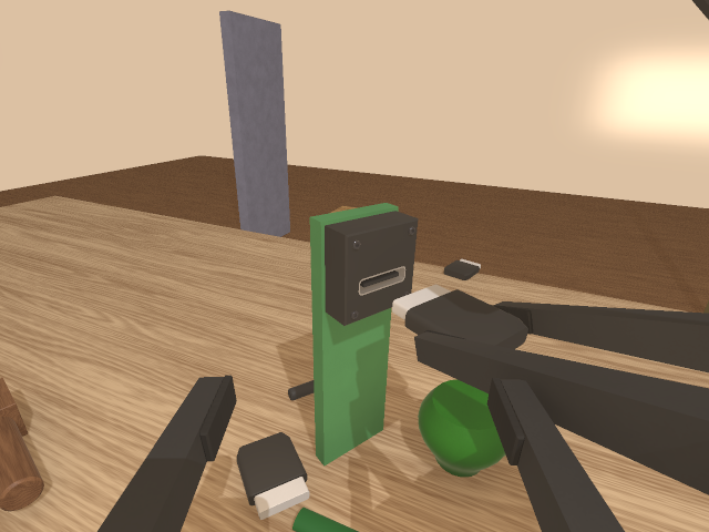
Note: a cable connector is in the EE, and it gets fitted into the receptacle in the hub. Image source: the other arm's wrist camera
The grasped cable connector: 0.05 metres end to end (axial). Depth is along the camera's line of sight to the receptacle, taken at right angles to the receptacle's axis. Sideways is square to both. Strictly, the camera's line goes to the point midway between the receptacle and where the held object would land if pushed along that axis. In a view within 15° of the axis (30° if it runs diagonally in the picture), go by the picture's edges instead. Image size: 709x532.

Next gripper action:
It's lined up and straight, so push it straight in.
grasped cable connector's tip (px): [415, 297]
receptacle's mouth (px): [383, 280]
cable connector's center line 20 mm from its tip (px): [447, 315]
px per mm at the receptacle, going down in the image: 1.9
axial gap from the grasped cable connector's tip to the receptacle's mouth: 24 mm
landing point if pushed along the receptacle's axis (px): [383, 280]
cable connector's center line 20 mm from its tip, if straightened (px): [447, 315]
